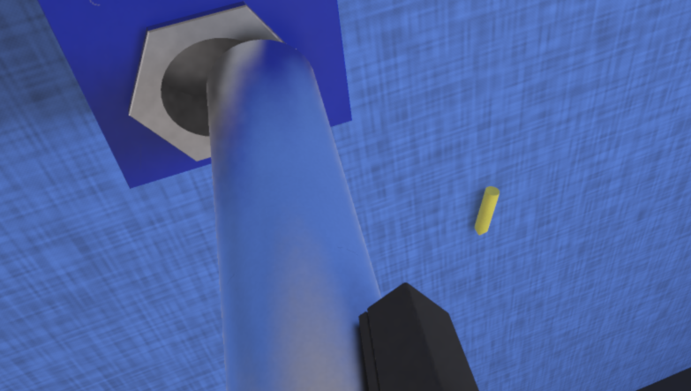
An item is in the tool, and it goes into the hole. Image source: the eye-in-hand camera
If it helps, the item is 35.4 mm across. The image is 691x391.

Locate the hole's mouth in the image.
(219, 89)
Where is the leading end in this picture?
(262, 88)
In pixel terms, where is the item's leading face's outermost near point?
(244, 42)
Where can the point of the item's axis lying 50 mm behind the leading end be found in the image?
(281, 192)
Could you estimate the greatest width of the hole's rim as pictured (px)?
114 px
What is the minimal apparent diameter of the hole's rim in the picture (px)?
97 px
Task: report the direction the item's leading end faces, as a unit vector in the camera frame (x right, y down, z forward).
[-0.19, -0.68, 0.71]
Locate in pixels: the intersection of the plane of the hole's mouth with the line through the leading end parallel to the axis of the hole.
(259, 81)
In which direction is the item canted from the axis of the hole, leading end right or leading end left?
right
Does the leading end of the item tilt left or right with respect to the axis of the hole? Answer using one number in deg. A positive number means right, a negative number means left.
8.1
